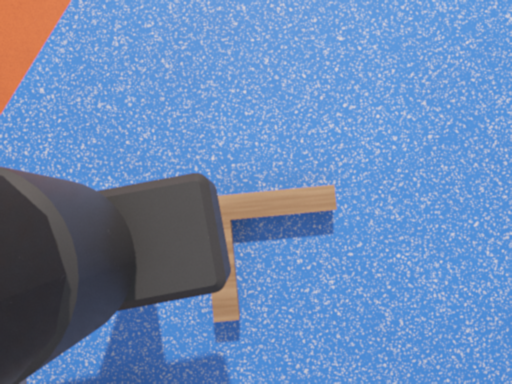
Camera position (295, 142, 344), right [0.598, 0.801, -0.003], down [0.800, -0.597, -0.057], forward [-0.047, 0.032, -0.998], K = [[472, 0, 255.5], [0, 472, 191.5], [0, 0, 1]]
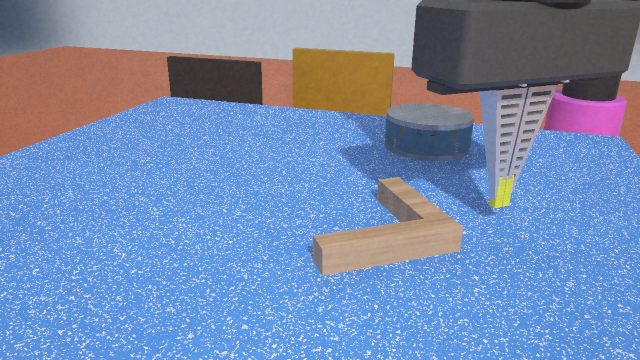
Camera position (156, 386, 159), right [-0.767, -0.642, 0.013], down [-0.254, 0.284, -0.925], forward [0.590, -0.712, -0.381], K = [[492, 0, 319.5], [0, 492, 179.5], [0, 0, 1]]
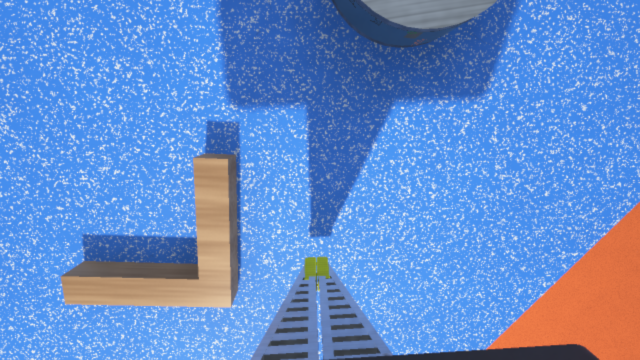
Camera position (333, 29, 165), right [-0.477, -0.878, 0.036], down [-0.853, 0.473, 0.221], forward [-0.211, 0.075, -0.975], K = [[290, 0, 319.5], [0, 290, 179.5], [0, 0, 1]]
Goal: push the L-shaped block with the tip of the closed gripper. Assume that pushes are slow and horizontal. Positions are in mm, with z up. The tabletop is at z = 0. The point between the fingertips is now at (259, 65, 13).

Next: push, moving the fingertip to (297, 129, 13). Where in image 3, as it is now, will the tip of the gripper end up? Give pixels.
(184, 259)

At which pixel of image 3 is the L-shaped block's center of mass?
(181, 255)

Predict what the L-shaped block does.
It slides along with almost no turn.
